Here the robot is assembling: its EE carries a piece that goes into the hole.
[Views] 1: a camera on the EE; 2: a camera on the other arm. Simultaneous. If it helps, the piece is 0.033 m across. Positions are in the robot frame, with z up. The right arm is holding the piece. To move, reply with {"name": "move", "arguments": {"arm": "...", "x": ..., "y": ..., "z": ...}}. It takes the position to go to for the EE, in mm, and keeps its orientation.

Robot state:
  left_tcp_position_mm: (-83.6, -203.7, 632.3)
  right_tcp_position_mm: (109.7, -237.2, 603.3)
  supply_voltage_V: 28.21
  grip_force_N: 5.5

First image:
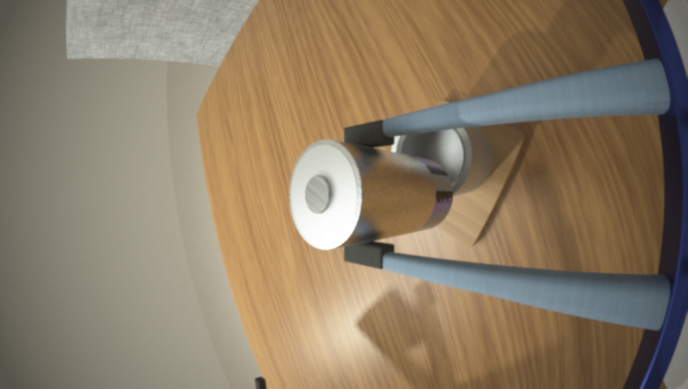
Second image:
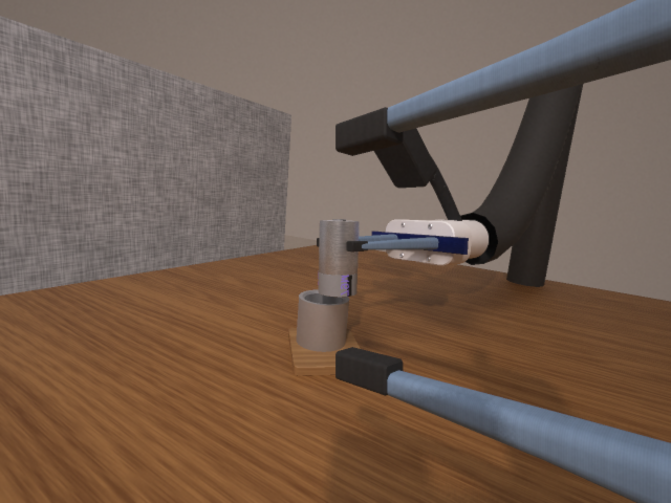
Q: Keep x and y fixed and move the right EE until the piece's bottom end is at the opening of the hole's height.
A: {"name": "move", "arguments": {"arm": "right", "x": 109.7, "y": -237.2, "z": 594.2}}
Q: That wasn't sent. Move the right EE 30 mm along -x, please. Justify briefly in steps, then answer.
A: Now at (109.7, -237.2, 603.3)
Move by (-30.0, 0.0, 0.0)
x: 109.7 - 30.0 = 79.7
y: -237.2 + 0.0 = -237.2
z: 603.3 + 0.0 = 603.3
Answer: {"name": "move", "arguments": {"arm": "right", "x": 79.7, "y": -237.2, "z": 603.3}}
